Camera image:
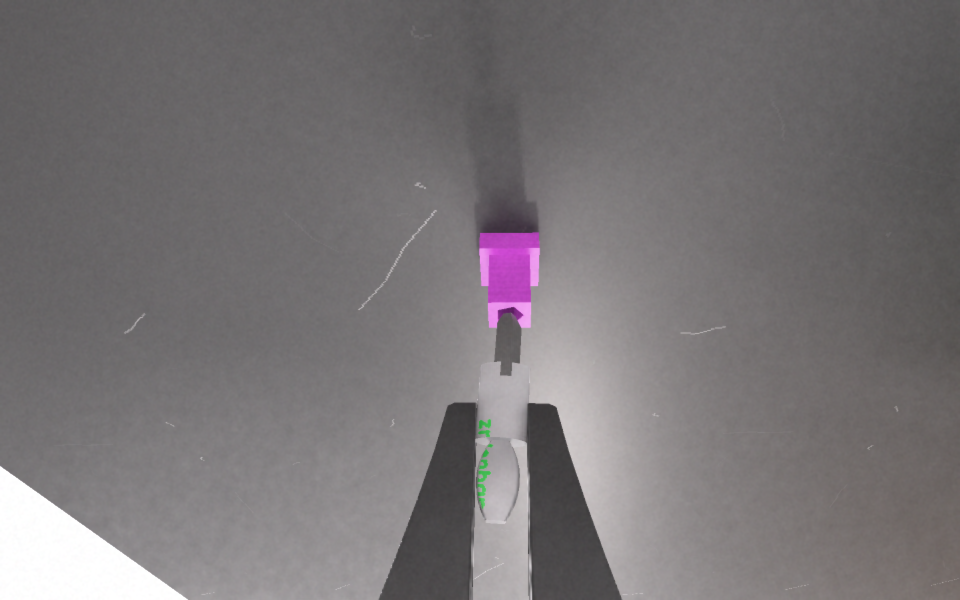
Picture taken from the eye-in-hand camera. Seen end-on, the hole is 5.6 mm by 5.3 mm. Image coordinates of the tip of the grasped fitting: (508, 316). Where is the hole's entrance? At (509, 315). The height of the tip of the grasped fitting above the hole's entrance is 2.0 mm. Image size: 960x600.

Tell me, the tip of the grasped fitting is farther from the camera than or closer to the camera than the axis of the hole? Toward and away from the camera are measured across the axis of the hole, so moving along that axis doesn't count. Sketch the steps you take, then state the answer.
Tip at (508, 316), hole at (509, 315)
Gap along the axis ≈ 2.0 mm
Pushed straight in, it lands at (508, 308)
Its miss has a component of 7.2 px closer to the camera
Scale that way ≈ 2.98 px/mm
Offset = 7.2 / 2.98 = 2.4 mm
So: closer
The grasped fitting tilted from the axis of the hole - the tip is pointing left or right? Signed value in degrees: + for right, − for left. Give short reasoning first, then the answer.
Tip at (508, 316)
30 mm back along its center line: (499, 453)
If it were straight, that would be at (508, 451)
The difference has a component of 9.1 px left
At about 5.66 px/mm, that's 9.1 / 5.66 = 1.6 mm
Its tail end leans asin(1.6 / 30) = 3° that way, so its tip points right
So: 3
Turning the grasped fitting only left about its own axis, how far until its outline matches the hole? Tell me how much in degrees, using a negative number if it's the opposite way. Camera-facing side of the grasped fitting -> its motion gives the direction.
1
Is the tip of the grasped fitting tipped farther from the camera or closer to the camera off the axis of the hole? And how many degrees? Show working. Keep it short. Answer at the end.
Tip at (508, 316)
30 mm back along its center line: (499, 453)
If it were straight, that would be at (508, 451)
The difference has a component of 3.0 px farther from the camera
At about 2.58 px/mm, that's 3.0 / 2.58 = 1.2 mm
Its tail end leans asin(1.2 / 30) = 2° that way, so its tip points closer to the camera
So: closer, 2 degrees
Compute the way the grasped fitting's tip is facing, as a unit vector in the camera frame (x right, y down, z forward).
[0.08, -0.80, 0.59]
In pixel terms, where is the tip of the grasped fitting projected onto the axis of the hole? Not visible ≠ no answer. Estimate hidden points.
(509, 323)
